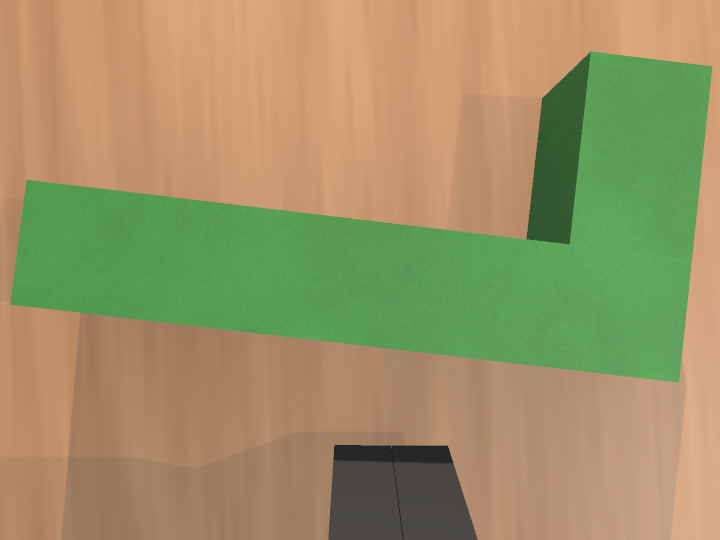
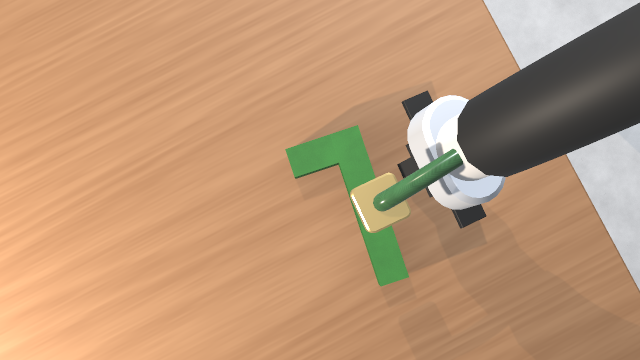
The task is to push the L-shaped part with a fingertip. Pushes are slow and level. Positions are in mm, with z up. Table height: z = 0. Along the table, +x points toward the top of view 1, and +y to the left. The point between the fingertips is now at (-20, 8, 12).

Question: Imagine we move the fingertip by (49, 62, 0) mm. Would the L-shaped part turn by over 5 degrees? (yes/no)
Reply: yes
